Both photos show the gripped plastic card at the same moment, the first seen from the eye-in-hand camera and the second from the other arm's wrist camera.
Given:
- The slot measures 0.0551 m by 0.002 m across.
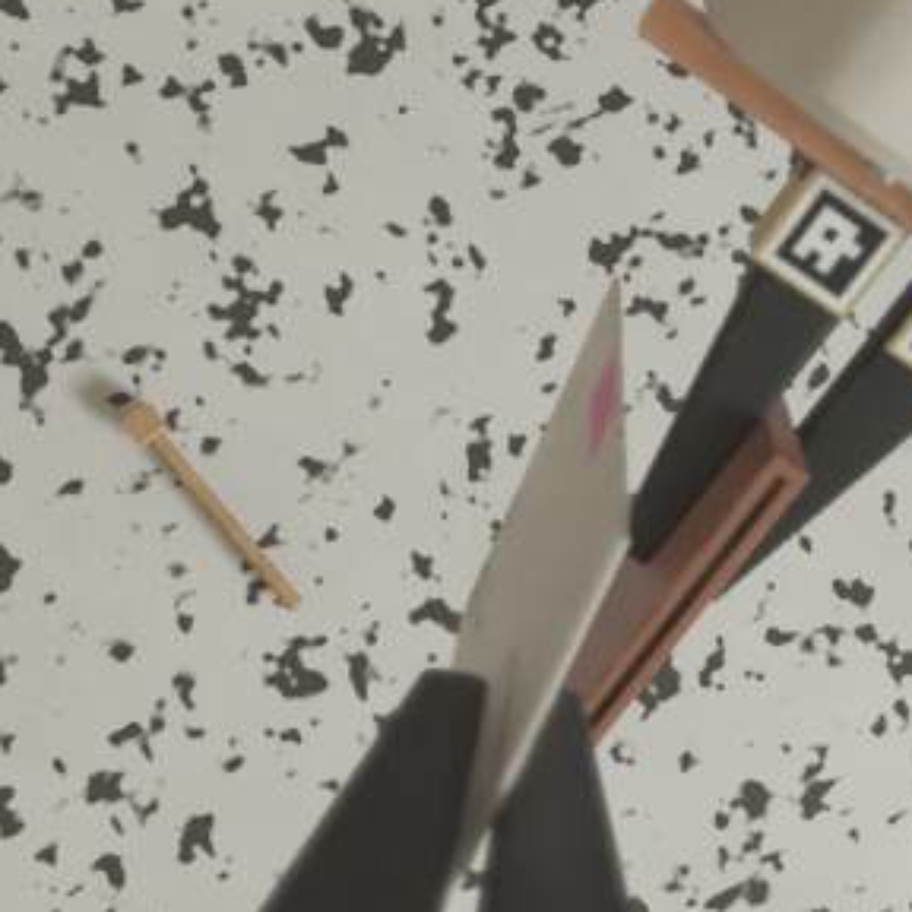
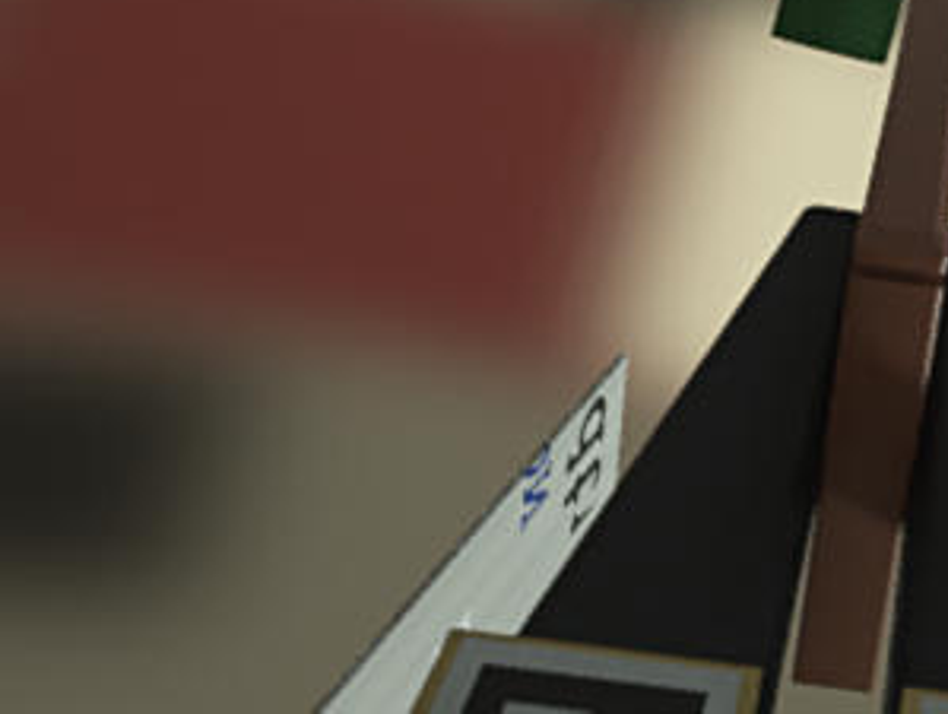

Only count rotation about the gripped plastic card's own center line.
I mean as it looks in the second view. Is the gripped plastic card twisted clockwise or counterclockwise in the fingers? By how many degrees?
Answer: counterclockwise, 13 deg

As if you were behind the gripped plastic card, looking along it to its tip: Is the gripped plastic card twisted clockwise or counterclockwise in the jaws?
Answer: clockwise

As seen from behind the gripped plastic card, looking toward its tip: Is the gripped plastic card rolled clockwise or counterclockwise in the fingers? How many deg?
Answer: clockwise, 13 deg

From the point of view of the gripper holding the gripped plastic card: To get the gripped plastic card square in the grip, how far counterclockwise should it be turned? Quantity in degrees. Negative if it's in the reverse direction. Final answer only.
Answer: 13
